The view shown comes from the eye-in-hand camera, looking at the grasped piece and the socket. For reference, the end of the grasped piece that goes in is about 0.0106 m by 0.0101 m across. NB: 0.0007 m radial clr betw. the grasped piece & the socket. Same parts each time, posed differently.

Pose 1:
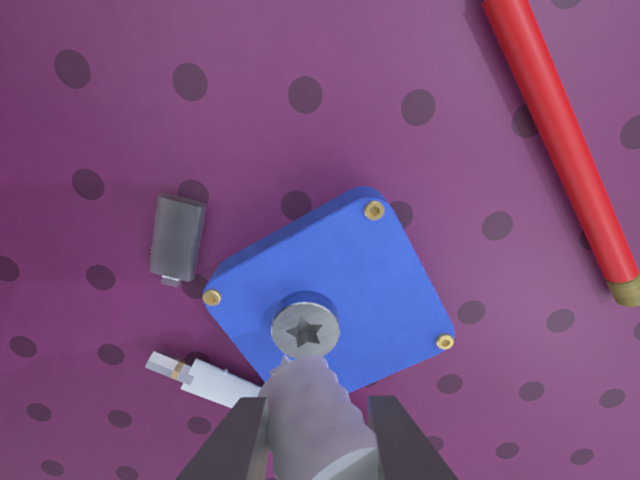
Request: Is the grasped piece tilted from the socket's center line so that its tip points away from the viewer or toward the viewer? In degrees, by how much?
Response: 12.9° away
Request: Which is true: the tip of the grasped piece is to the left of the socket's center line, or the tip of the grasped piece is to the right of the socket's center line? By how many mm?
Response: 4.5 mm left
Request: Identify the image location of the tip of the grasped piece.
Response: (287, 369)
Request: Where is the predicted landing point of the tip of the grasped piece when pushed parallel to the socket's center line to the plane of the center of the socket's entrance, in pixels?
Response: (291, 335)

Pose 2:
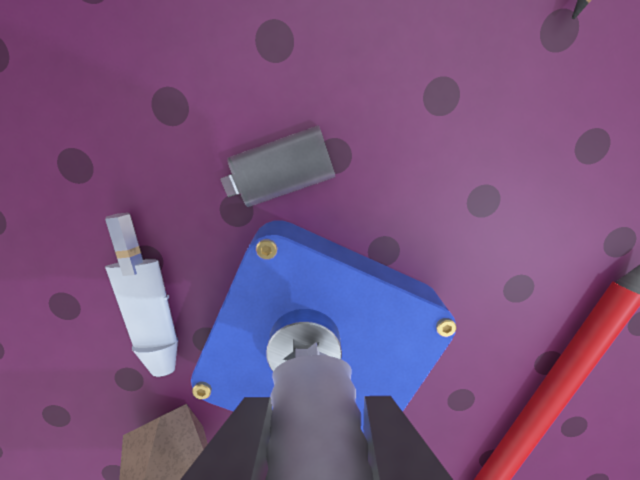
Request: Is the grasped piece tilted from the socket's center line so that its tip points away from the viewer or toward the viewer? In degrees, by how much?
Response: 1.4° toward
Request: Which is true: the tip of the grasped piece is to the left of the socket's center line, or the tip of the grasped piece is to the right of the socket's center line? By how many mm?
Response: 2.1 mm right
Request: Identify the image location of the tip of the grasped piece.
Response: (310, 356)
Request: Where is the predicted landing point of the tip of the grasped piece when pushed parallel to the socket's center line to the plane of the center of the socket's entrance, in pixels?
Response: (311, 348)

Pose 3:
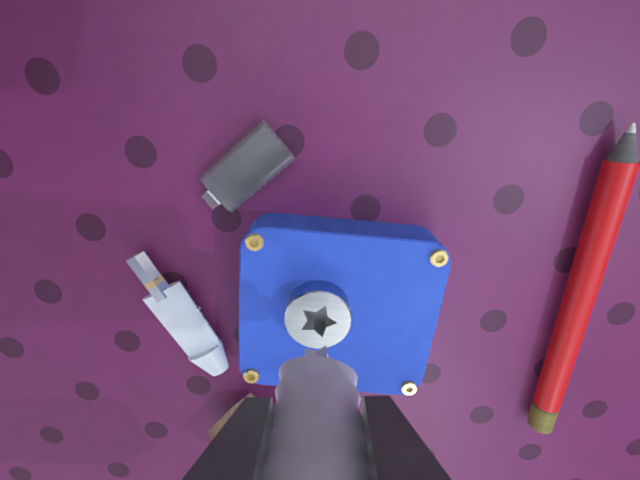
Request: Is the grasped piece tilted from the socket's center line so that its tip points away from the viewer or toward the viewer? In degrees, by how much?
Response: 3.4° away
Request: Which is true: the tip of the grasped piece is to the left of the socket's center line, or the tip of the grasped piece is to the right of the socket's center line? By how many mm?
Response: 0.3 mm right
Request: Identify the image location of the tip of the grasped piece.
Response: (318, 358)
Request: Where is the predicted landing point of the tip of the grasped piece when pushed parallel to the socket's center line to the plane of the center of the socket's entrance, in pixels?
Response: (318, 322)

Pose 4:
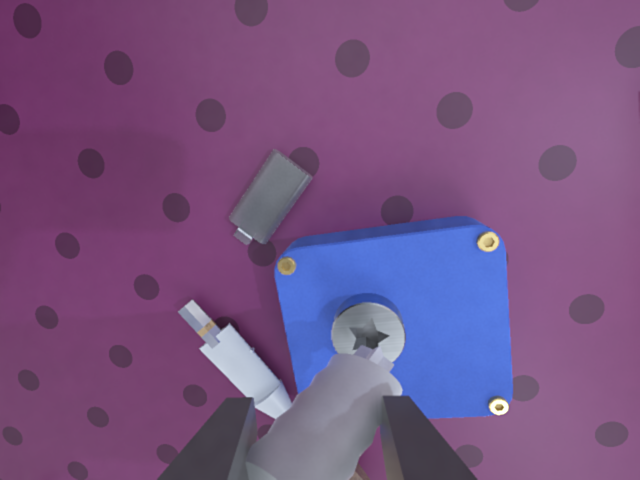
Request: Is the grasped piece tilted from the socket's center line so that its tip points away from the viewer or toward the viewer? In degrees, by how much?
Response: 12.1° toward
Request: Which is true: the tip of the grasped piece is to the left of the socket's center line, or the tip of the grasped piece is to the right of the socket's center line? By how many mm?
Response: 2.5 mm right
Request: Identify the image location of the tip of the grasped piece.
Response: (376, 358)
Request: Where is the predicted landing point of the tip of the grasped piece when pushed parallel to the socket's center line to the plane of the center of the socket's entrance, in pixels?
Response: (375, 337)

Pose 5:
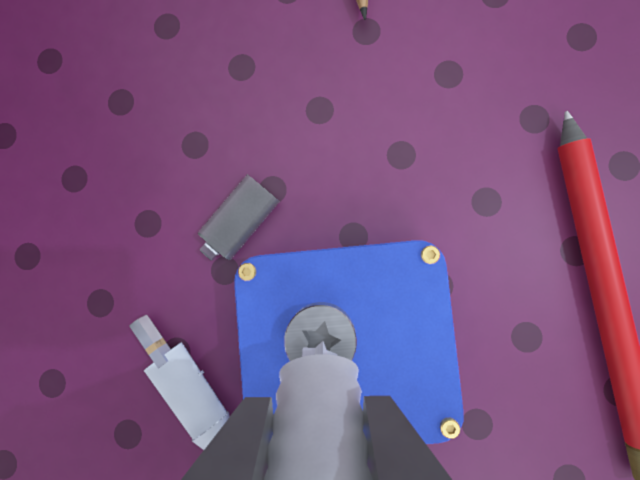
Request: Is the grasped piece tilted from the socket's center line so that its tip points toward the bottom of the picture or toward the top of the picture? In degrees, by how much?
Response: 24.1° up
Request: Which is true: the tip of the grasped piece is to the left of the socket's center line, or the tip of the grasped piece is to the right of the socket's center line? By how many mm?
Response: 0.2 mm right
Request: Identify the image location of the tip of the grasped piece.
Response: (319, 355)
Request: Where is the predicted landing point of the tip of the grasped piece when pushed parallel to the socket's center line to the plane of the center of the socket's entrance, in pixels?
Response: (320, 348)

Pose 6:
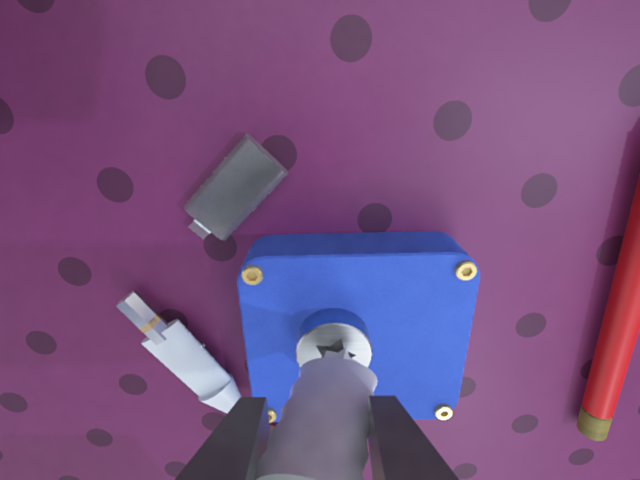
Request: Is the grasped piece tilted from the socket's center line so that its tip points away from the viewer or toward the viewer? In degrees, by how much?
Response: 7.2° away
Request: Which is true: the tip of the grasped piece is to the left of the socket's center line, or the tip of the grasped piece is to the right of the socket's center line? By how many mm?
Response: 2.2 mm right
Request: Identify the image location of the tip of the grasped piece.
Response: (341, 361)
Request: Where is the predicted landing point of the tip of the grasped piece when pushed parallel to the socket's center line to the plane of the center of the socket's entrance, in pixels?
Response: (341, 353)
